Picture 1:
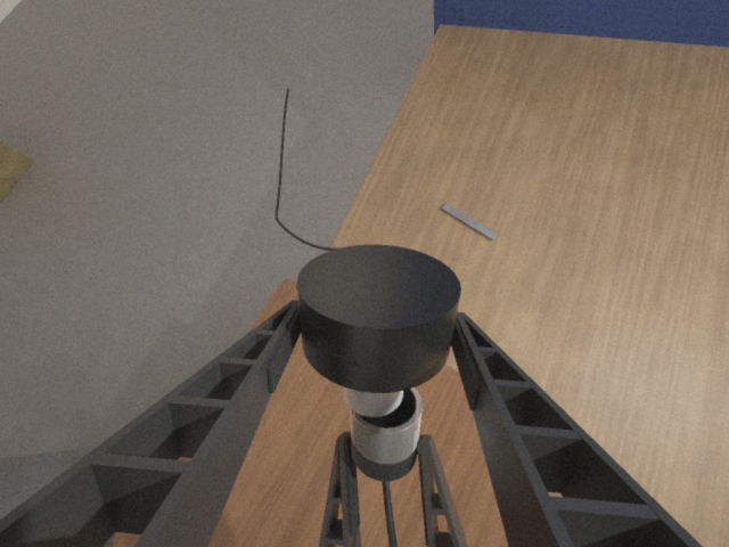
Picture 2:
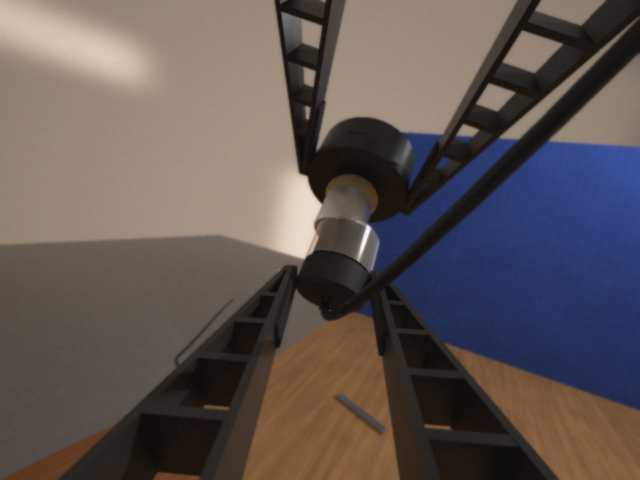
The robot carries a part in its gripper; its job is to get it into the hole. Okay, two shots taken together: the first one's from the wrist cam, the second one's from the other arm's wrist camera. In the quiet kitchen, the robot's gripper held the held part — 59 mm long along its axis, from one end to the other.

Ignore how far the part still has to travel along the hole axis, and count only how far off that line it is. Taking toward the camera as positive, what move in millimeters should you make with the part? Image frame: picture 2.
3 mm

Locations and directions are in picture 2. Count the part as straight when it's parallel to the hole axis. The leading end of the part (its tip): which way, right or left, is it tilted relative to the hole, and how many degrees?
Left, 2°

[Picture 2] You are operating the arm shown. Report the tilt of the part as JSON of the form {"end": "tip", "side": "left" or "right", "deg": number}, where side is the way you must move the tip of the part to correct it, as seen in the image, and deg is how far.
{"end": "tip", "side": "right", "deg": 2}

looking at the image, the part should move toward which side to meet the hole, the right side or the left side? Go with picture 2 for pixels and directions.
the right side

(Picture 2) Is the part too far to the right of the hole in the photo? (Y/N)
N

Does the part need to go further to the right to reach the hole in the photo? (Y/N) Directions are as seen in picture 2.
Y
